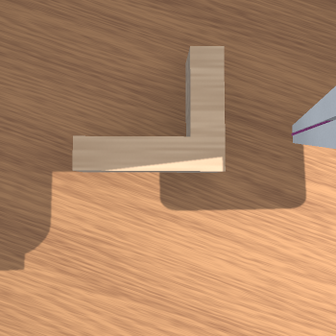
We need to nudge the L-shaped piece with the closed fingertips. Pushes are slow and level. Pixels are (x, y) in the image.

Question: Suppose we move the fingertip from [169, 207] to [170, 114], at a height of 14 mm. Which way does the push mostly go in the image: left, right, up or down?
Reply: up

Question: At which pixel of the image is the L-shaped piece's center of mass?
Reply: [170, 133]

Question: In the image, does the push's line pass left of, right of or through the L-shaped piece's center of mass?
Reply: Through it

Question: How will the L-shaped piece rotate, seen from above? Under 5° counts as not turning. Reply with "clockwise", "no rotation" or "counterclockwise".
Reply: no rotation
